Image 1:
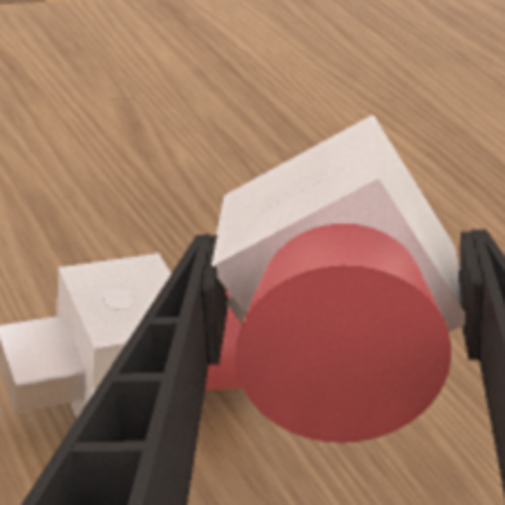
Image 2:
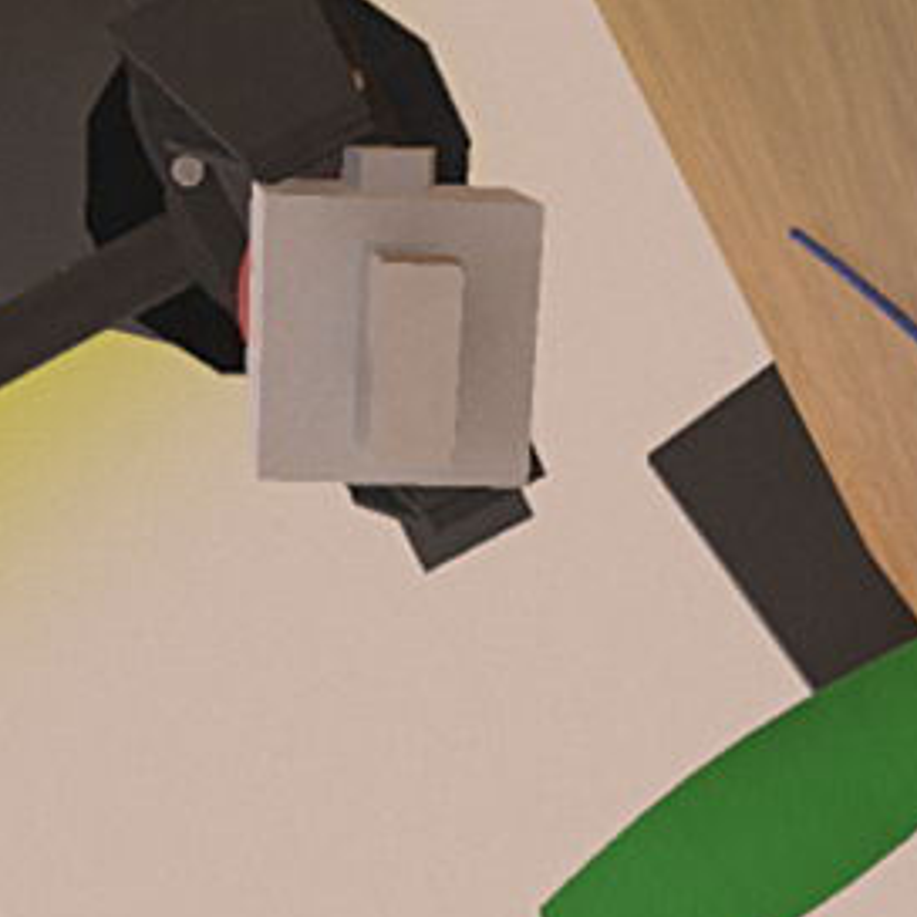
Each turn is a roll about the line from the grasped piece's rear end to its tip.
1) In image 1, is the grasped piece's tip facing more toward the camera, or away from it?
away

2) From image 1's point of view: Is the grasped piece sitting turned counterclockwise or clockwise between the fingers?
counterclockwise

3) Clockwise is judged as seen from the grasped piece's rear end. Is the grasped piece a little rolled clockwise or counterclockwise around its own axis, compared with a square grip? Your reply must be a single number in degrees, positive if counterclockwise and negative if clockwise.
30

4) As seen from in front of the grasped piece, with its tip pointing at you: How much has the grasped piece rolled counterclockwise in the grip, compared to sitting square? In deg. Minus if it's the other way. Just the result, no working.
-30

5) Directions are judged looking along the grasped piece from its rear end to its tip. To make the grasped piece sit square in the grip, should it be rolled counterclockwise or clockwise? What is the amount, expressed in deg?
clockwise, 30 degrees

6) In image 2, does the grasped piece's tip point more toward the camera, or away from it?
toward
